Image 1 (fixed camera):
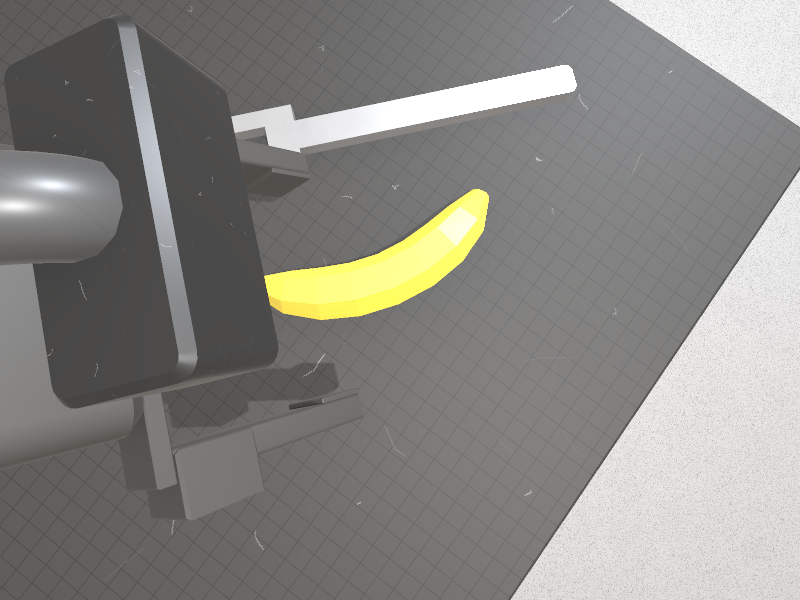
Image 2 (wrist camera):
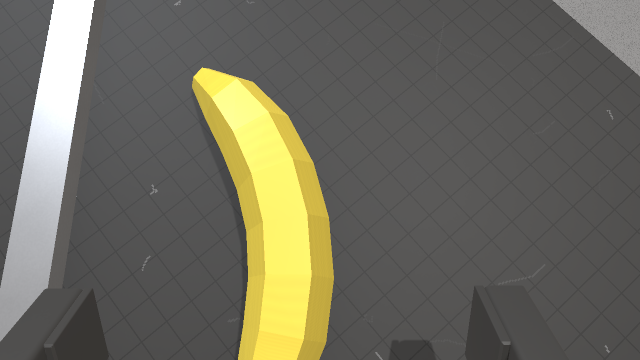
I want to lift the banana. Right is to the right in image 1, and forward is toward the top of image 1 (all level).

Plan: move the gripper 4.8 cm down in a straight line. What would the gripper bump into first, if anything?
The table
